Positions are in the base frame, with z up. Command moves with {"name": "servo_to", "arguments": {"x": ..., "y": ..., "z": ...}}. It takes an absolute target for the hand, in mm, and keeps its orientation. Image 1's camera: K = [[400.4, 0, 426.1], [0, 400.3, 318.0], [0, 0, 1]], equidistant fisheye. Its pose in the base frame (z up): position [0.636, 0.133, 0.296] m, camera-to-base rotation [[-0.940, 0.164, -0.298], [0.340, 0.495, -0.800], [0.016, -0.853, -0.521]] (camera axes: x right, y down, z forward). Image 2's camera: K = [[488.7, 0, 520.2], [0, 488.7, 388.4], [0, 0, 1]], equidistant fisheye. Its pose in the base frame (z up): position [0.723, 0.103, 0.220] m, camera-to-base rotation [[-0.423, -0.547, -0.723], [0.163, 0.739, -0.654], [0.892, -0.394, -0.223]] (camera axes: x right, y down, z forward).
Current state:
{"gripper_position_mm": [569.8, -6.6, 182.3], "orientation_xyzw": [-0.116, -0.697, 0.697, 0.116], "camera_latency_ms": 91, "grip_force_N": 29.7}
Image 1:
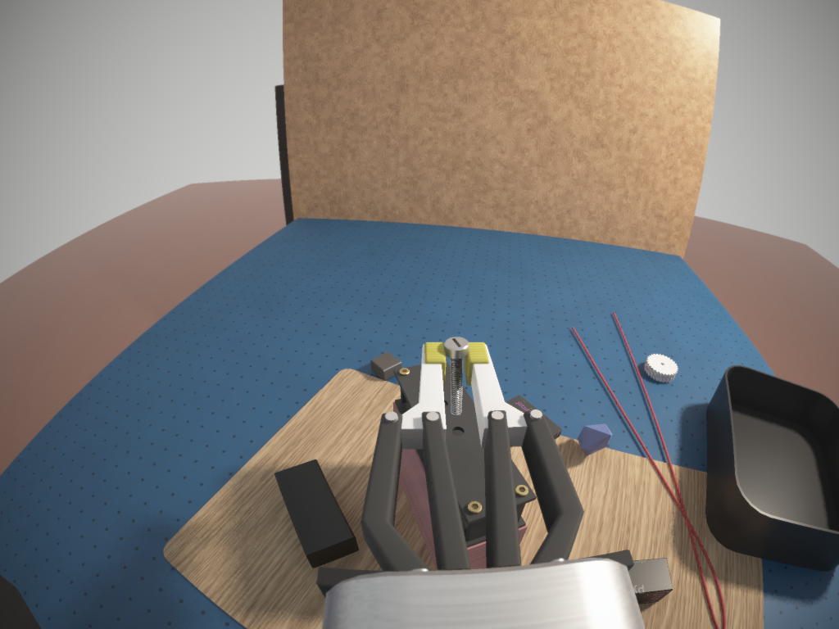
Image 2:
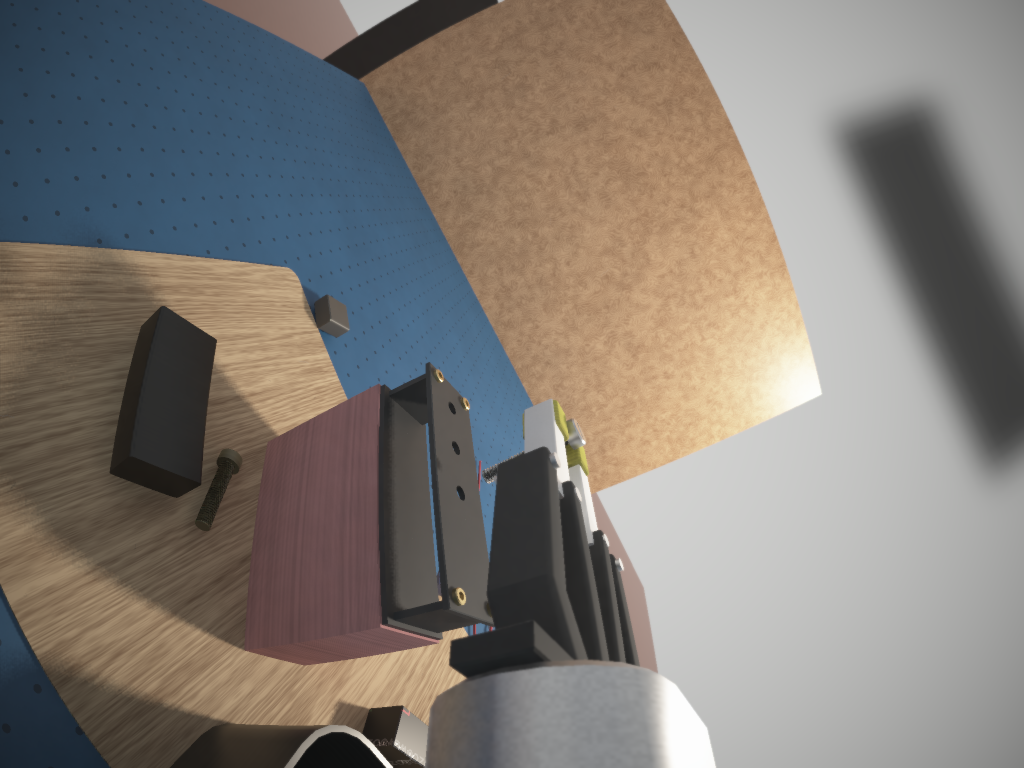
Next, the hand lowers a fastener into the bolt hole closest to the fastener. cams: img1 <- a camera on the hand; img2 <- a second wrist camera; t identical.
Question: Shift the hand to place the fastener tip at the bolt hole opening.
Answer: {"name": "servo_to", "arguments": {"x": 569.1, "y": -4.1, "z": 170.1}}
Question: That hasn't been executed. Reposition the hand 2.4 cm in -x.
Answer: {"name": "servo_to", "arguments": {"x": 545.8, "y": -6.6, "z": 182.3}}
